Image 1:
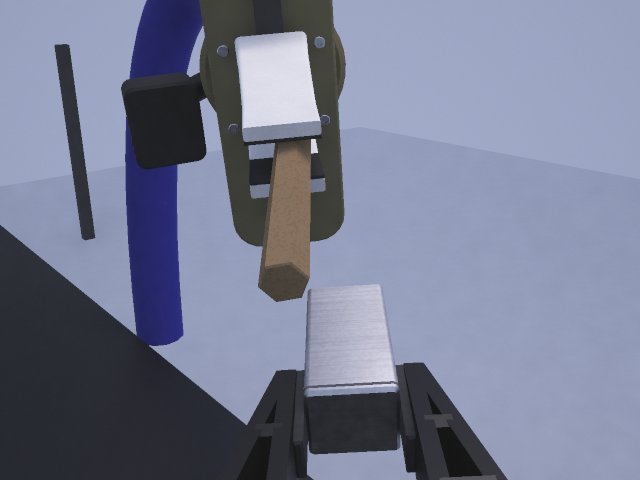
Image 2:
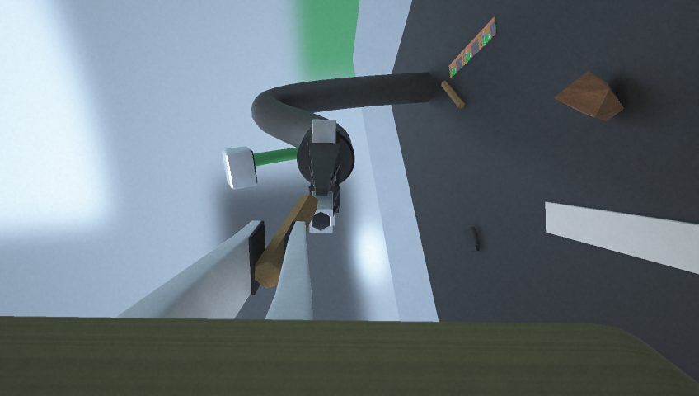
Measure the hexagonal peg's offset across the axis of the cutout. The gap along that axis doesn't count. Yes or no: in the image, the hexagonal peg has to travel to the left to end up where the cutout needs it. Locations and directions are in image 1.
No
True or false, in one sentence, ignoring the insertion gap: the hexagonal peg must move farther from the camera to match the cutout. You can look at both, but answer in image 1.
True, it must move farther from the camera.
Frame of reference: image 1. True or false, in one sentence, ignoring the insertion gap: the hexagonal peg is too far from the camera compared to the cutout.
False, it is not too far from the camera.
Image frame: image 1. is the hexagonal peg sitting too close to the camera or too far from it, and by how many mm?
too close to the camera, 6 mm
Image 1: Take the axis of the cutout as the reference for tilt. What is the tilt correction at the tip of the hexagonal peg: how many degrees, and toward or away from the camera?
8° toward the camera
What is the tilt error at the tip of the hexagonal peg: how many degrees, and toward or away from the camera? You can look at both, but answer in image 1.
8° away from the camera
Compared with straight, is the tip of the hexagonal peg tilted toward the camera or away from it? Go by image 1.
The tip is tilted 8° away from the camera.
